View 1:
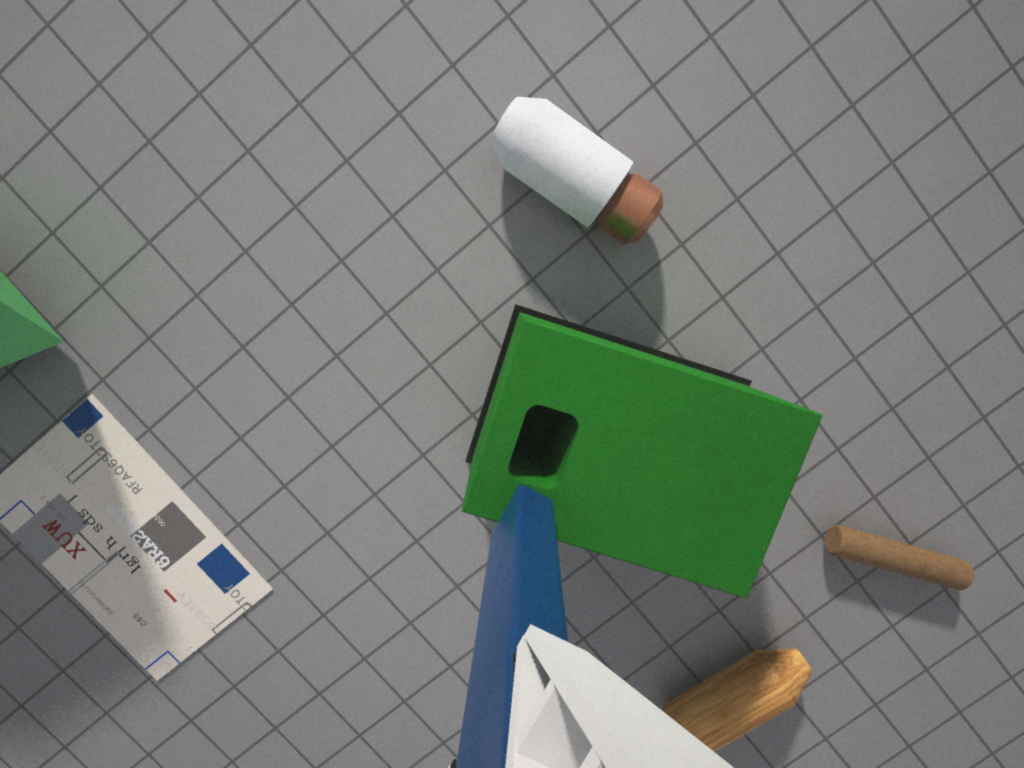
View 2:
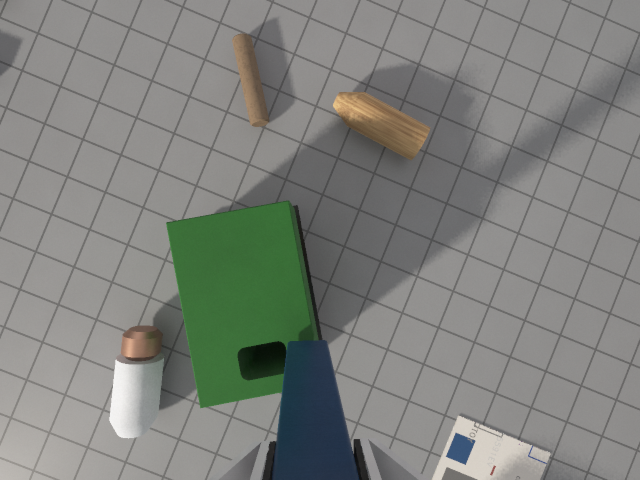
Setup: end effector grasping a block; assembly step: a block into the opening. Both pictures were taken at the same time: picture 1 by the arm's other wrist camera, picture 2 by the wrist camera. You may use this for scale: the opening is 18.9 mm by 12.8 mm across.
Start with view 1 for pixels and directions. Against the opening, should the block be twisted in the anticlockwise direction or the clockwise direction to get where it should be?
anticlockwise
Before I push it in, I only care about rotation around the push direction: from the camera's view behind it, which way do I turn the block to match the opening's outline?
Counterclockwise
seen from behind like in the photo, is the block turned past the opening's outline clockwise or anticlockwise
clockwise
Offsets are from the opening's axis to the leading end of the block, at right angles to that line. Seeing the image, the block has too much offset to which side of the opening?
The left
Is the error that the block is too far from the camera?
Yes
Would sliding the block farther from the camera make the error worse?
Yes
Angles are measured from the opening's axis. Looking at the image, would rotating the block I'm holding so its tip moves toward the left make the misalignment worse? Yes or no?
No
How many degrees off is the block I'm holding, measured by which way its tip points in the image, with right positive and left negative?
2°
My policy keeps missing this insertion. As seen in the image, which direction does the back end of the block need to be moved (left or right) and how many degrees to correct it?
Right, 2 degrees
